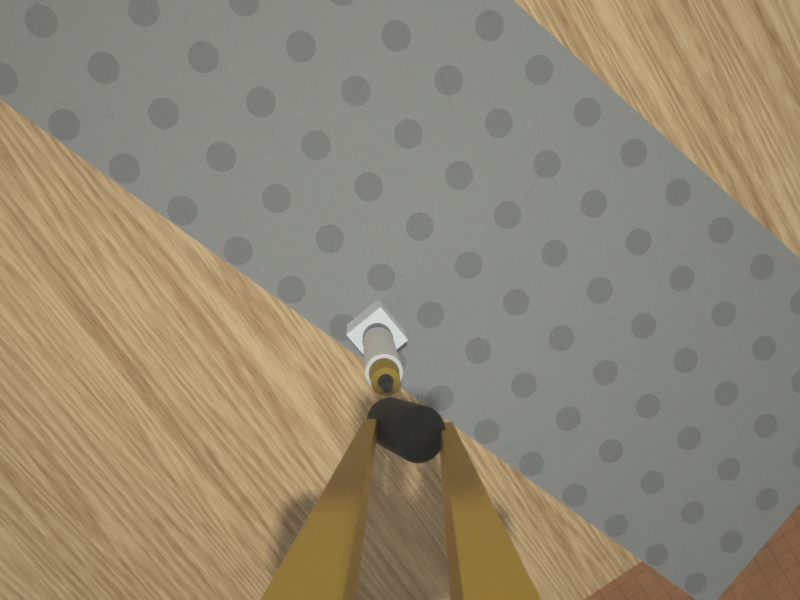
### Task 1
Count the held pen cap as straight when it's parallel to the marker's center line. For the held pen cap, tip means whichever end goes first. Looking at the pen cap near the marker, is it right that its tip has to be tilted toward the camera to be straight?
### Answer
Yes
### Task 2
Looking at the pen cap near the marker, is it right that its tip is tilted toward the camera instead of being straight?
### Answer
No
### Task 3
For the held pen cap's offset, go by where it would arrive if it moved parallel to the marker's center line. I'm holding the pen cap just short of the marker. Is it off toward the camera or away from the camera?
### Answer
It's off away from the camera.
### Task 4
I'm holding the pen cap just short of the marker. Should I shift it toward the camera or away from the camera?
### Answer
I should shift it toward the camera.
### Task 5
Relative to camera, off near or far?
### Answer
Far
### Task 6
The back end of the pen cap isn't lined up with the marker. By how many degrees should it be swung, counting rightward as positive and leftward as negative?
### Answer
-18°
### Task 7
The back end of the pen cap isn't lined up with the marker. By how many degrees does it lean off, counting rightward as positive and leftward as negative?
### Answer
+18°
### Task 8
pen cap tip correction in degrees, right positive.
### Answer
18
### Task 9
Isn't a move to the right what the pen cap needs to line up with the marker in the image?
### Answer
Yes
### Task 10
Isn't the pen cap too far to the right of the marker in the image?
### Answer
No
